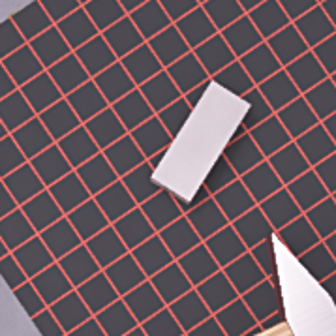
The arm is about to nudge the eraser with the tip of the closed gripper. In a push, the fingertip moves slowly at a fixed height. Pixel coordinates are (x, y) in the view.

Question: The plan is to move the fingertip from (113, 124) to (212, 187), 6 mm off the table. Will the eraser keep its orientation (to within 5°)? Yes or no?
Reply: No
